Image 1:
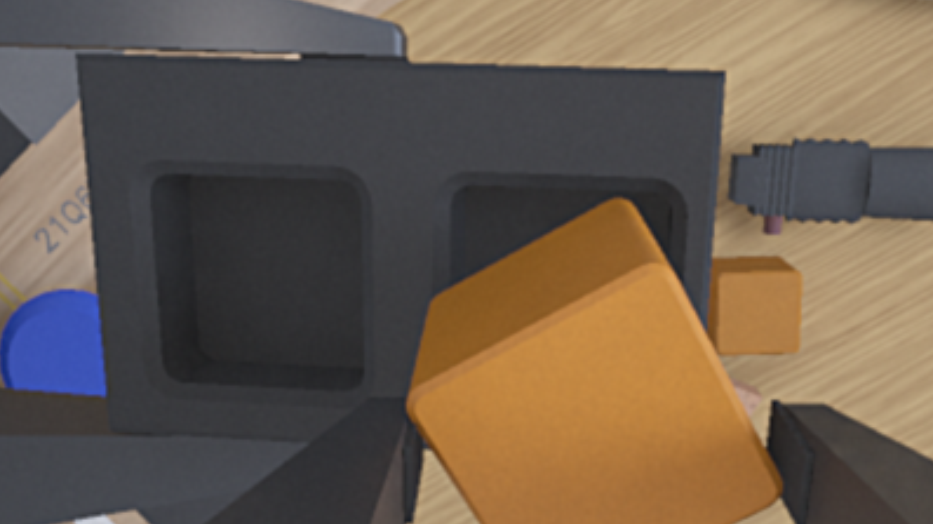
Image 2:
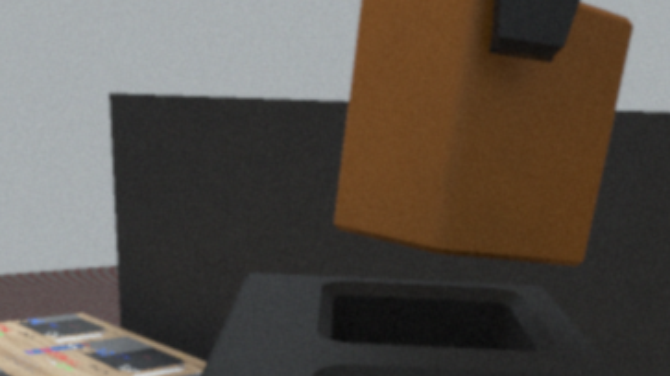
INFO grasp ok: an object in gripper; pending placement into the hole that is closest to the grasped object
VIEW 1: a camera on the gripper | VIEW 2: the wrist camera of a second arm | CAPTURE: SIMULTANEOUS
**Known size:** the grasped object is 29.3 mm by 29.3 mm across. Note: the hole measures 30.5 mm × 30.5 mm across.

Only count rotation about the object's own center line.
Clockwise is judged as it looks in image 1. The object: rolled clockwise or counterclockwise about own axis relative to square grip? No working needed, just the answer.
Counterclockwise
